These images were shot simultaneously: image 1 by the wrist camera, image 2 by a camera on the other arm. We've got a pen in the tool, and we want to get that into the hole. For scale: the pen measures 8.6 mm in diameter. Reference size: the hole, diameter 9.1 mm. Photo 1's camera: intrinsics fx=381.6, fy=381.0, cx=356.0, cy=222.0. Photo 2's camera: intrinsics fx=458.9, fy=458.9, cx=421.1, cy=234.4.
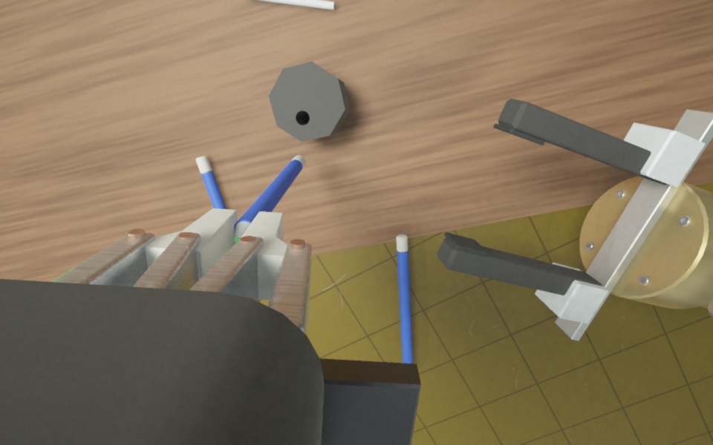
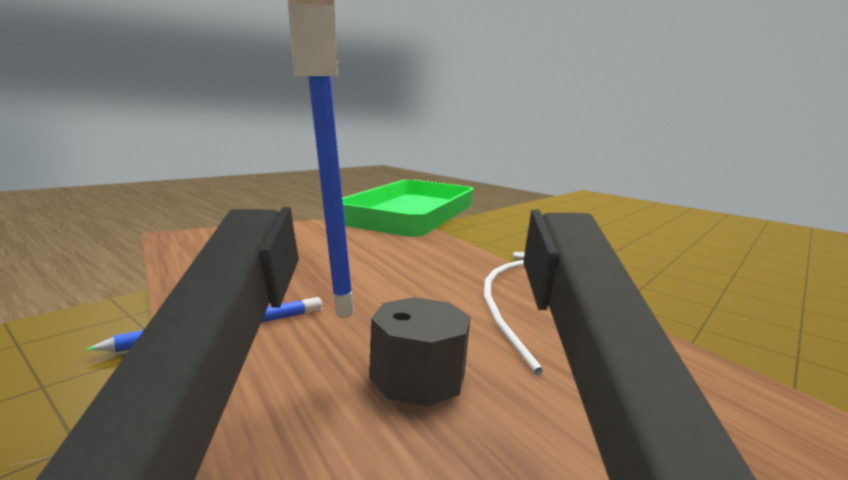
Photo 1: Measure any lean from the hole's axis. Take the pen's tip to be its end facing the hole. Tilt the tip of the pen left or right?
Right

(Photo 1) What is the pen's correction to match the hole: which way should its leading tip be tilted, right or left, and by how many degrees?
Right, 2 degrees

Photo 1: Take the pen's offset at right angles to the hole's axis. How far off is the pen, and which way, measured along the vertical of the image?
27 mm toward the bottom

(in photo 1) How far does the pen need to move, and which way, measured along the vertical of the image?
27 mm toward the top

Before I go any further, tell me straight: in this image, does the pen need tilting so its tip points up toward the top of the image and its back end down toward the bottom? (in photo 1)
No

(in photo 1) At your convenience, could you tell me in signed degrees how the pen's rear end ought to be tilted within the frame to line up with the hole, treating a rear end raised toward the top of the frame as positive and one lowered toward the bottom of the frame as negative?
+7°

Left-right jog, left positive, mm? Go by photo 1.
-3 mm

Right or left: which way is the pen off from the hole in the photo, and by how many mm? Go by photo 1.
Left, 3 mm

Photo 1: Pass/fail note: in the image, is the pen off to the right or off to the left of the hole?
Off to the left
